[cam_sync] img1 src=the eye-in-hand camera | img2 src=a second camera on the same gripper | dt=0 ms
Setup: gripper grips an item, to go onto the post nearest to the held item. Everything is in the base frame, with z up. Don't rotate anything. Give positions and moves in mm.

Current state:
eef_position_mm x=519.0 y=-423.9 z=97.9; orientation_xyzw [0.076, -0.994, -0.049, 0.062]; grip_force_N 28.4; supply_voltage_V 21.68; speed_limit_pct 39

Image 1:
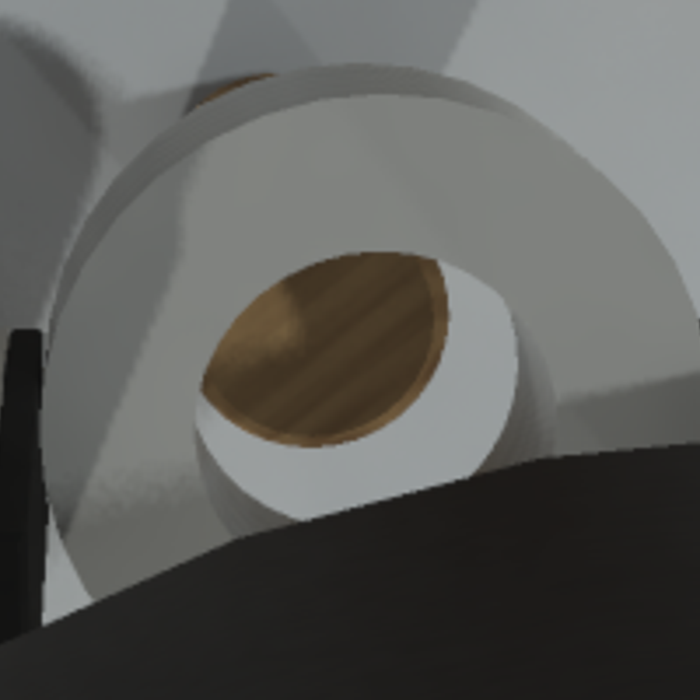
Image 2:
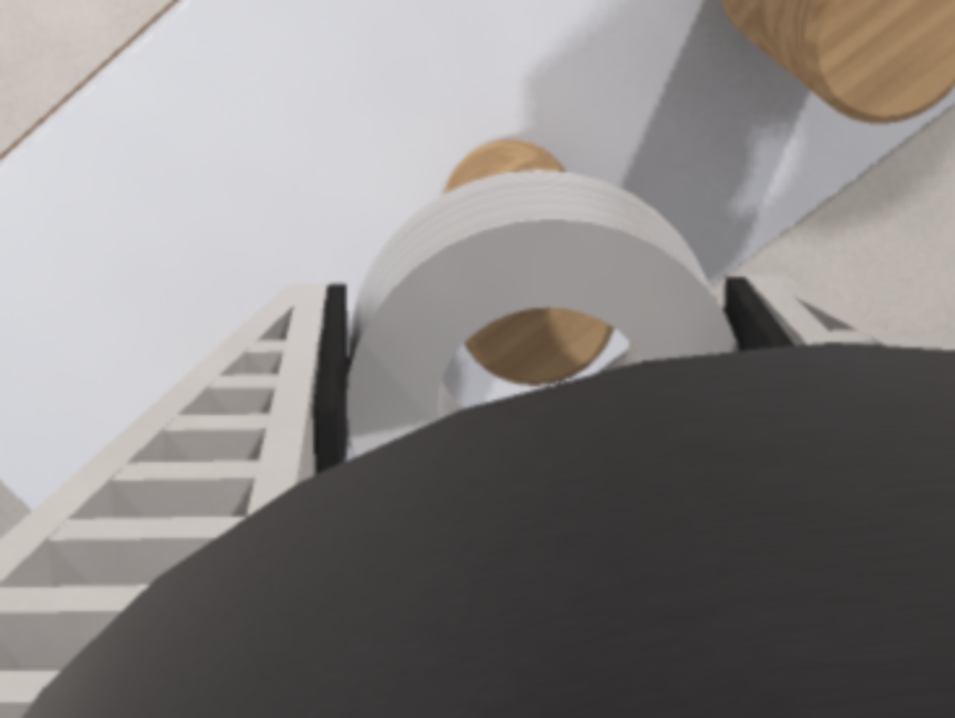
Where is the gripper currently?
x=519.0 y=-423.9 z=97.9
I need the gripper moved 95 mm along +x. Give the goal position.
x=614.0 y=-423.9 z=97.9
